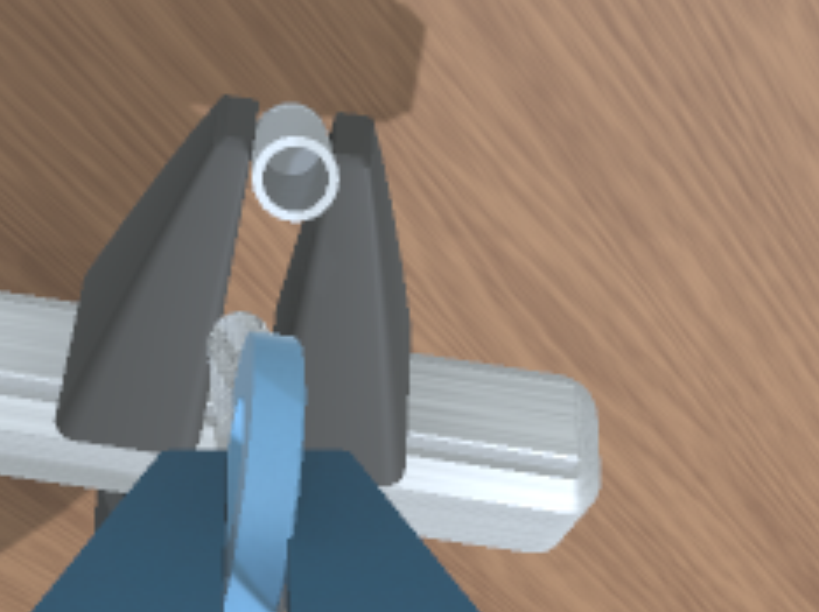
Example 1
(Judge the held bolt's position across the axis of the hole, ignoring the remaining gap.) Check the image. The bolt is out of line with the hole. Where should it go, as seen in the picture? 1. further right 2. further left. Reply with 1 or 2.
1

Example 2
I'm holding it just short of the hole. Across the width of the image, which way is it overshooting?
To the left.

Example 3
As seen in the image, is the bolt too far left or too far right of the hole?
Too far left

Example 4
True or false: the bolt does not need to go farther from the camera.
True

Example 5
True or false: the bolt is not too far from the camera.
False

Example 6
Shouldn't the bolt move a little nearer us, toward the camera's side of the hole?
Yes

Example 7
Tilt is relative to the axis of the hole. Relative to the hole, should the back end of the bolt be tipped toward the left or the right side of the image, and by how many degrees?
Toward the left side, 3 degrees
